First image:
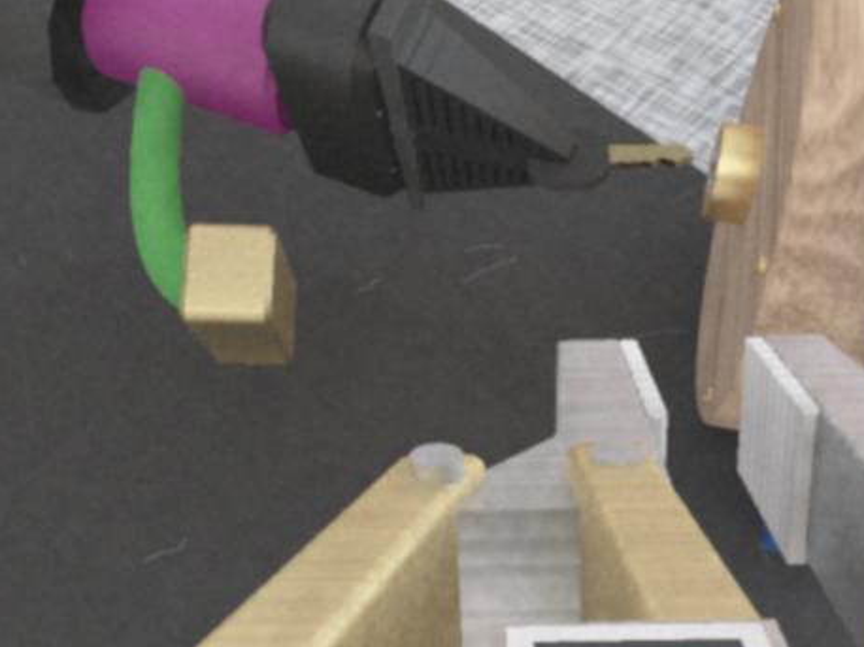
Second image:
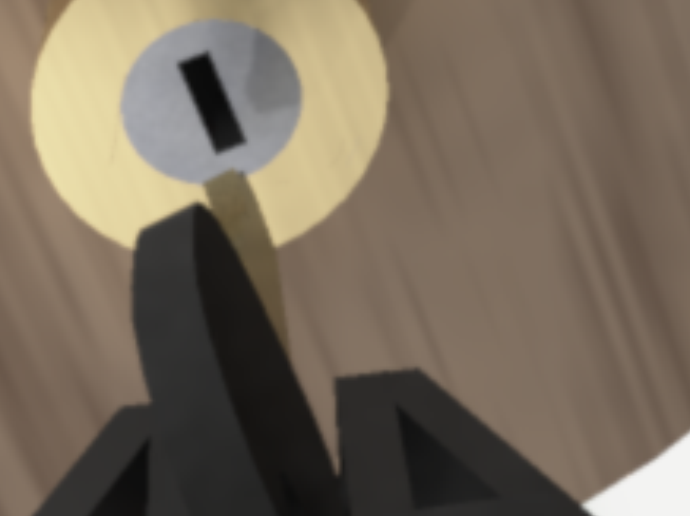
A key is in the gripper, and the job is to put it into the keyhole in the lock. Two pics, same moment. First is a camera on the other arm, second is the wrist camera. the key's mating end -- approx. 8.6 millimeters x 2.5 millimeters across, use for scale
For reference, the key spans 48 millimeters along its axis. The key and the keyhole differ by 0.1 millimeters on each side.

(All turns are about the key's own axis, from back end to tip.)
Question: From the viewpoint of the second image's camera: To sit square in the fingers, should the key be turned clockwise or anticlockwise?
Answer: clockwise

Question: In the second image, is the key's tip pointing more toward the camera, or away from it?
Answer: away

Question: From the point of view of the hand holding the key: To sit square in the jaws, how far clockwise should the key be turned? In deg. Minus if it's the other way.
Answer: 20.4

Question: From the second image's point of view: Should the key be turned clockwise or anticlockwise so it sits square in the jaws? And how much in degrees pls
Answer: 20.4° clockwise

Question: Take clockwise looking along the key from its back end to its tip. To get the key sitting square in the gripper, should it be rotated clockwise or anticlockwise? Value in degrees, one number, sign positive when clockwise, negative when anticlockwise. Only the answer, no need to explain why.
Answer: 20.4
